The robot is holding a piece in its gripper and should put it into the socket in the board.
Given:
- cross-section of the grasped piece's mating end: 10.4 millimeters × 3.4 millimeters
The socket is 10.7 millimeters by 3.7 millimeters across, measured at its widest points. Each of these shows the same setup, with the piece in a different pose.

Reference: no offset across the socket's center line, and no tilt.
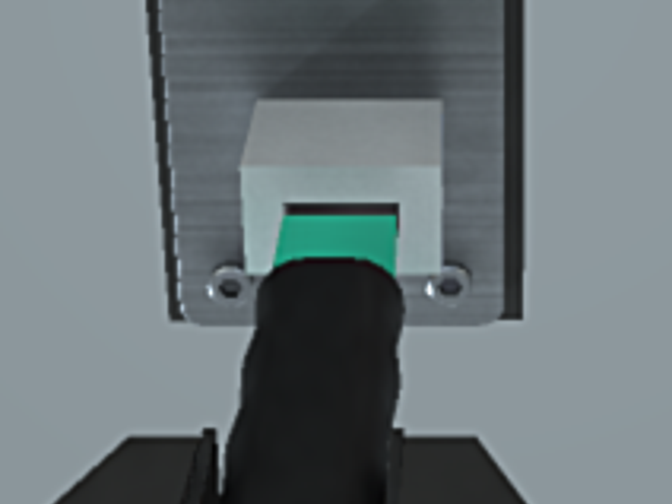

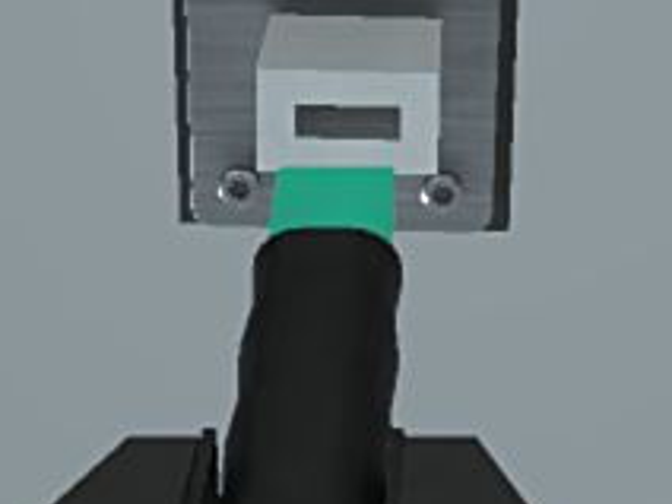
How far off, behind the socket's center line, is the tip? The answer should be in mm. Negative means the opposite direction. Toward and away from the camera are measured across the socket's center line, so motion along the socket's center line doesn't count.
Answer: -3
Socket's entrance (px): (347, 122)
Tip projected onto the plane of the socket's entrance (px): (349, 92)
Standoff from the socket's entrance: 19 mm

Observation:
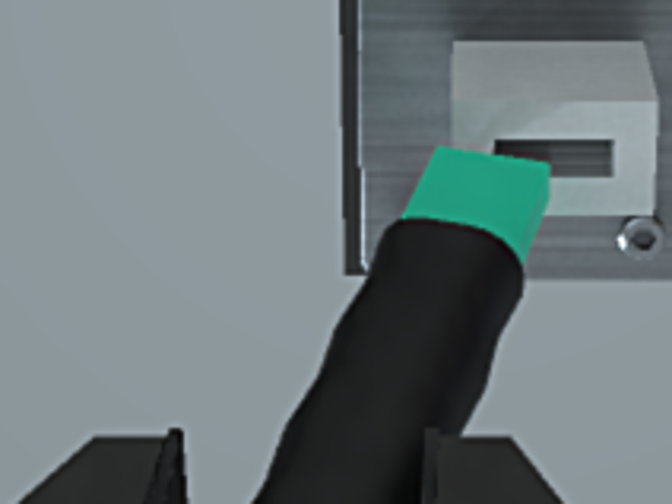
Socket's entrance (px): (553, 158)
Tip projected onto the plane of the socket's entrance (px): (494, 159)
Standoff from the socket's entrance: 2 mm

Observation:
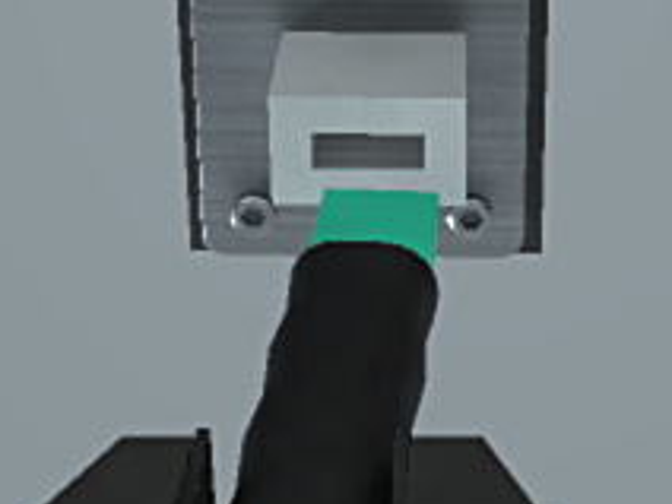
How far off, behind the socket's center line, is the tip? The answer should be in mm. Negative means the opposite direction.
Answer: 2
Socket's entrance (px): (367, 151)
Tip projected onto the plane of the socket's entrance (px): (385, 172)
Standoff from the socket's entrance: 6 mm

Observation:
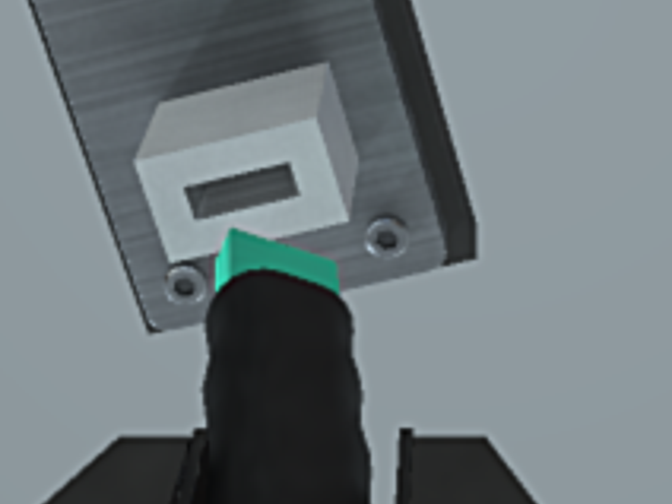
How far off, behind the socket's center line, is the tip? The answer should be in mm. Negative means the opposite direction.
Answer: 1
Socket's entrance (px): (241, 191)
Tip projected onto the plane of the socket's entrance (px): (287, 211)
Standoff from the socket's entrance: 10 mm

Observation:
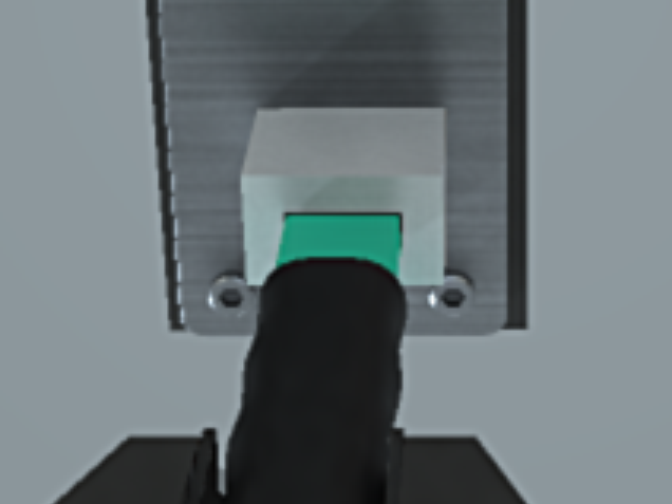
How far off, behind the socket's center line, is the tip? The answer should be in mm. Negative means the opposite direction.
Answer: 0
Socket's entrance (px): (343, 230)
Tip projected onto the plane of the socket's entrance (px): (343, 230)
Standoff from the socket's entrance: 0 mm

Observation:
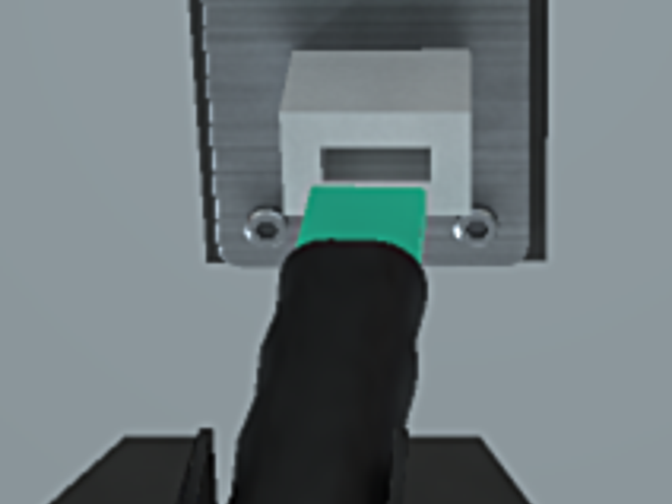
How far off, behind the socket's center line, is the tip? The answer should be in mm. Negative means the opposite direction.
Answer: -2
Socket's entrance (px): (376, 164)
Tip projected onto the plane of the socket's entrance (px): (374, 143)
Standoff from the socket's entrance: 11 mm

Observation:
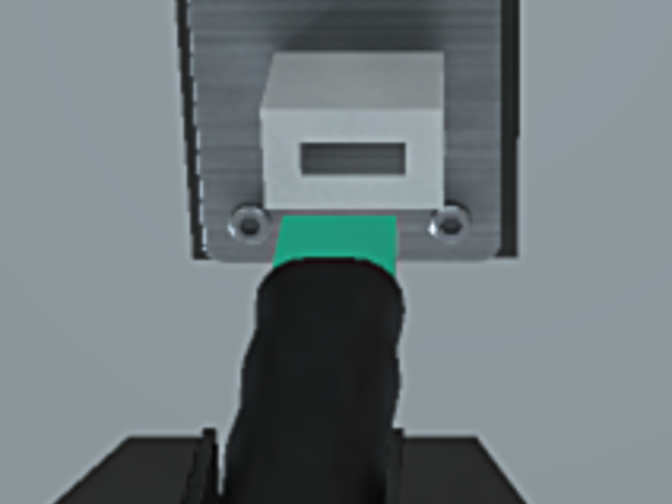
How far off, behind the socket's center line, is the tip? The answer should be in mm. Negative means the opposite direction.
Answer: -2
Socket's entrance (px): (352, 159)
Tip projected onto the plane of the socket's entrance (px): (352, 138)
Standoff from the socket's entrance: 19 mm
